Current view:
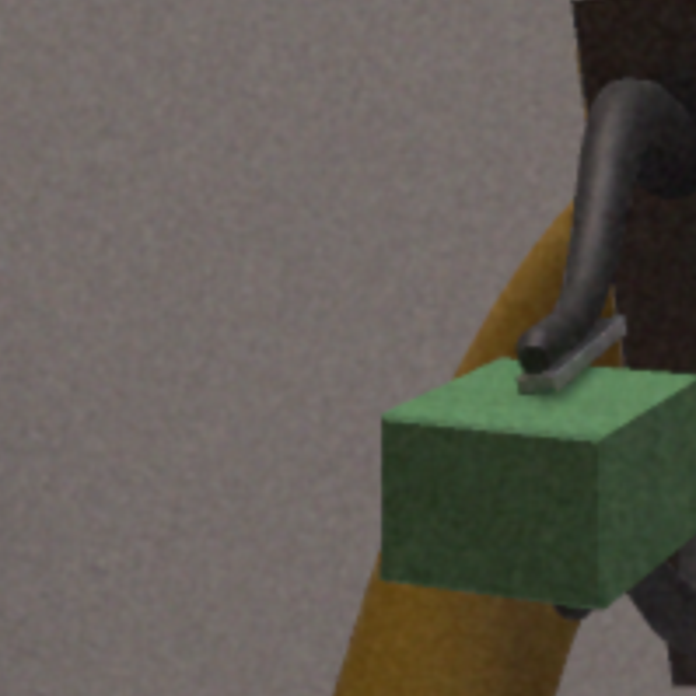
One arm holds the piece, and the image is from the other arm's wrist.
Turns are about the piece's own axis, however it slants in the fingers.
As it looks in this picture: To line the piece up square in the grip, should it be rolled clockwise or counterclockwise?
Counterclockwise
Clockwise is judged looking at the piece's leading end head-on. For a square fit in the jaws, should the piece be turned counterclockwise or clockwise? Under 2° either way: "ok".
Counterclockwise
